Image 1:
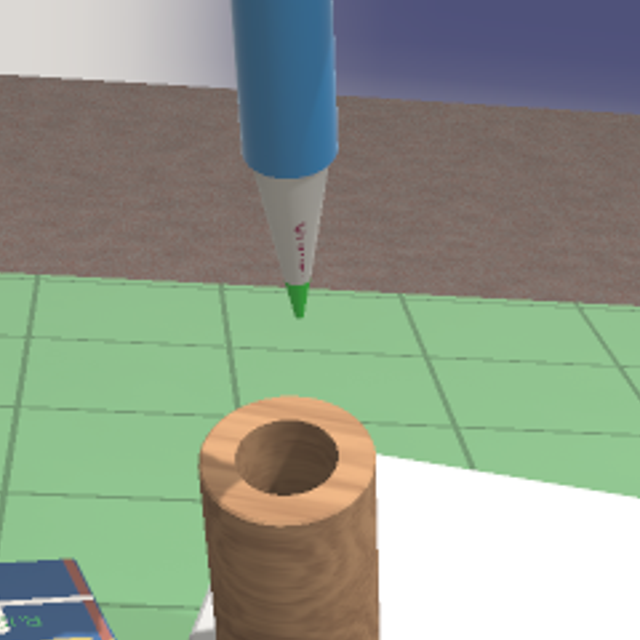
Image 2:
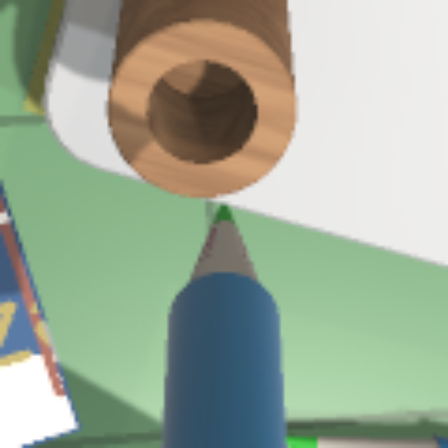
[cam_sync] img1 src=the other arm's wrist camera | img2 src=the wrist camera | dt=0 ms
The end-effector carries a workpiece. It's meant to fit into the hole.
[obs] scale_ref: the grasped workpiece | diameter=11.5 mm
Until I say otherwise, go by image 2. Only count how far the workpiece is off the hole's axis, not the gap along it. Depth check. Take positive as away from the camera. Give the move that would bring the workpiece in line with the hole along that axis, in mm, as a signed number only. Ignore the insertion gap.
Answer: -1

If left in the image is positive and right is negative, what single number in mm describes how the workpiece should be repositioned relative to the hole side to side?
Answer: +3 mm

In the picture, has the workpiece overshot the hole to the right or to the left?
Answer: It has overshot to the right.
